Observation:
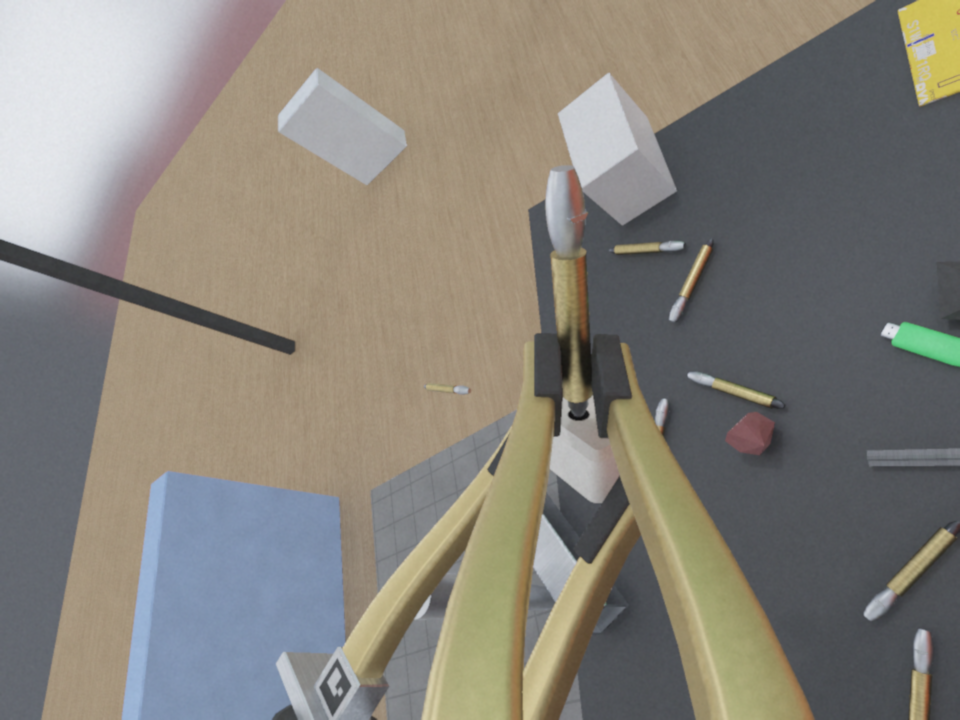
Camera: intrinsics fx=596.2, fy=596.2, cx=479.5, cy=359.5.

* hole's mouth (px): (578, 414)
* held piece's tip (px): (578, 413)
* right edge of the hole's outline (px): (589, 414)
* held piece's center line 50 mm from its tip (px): (566, 231)
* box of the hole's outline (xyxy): [567, 407, 589, 421]
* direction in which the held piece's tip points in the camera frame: [0.14, 0.85, 0.51]
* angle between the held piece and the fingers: 92°
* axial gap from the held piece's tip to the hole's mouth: 3.0 mm
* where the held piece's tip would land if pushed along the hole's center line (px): (578, 422)
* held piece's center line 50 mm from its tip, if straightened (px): (576, 230)
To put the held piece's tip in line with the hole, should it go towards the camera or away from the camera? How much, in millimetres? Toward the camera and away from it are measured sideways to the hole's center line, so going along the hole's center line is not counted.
away, 3.8 mm
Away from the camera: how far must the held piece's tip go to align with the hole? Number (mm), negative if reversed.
3.8
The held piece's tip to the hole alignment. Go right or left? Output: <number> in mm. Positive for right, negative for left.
0.0
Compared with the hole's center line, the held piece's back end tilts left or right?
left
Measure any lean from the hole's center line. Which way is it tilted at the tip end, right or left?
right
